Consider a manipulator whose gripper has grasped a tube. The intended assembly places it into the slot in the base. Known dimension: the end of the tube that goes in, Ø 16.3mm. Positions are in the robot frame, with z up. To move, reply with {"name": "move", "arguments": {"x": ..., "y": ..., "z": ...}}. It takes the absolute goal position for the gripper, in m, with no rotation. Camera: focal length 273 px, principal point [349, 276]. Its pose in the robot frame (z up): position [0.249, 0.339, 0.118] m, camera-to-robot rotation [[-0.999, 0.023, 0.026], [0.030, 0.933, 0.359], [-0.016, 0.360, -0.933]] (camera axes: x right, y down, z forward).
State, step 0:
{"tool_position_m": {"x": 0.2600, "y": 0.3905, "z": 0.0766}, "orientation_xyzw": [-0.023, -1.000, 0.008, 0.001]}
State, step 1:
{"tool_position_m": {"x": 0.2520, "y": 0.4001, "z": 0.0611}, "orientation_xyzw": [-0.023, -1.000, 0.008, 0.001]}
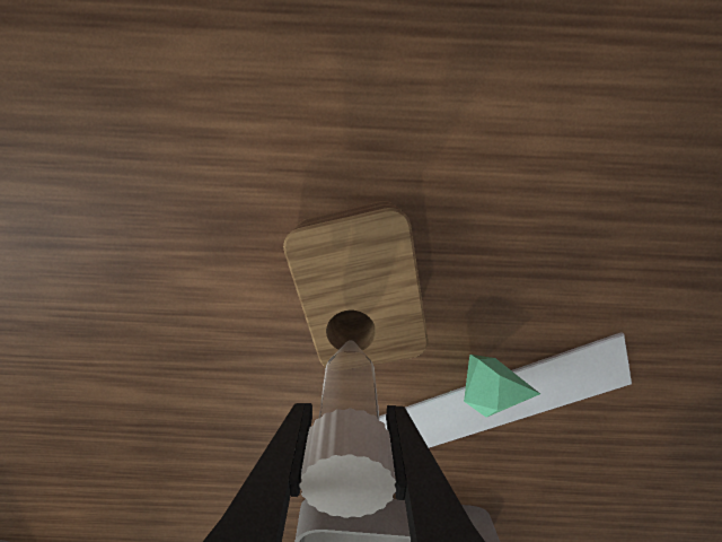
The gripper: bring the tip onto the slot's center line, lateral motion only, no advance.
{"name": "move", "arguments": {"x": 0.2518, "y": 0.3983, "z": 0.0611}}
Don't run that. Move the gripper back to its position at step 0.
{"name": "move", "arguments": {"x": 0.2600, "y": 0.3905, "z": 0.0766}}
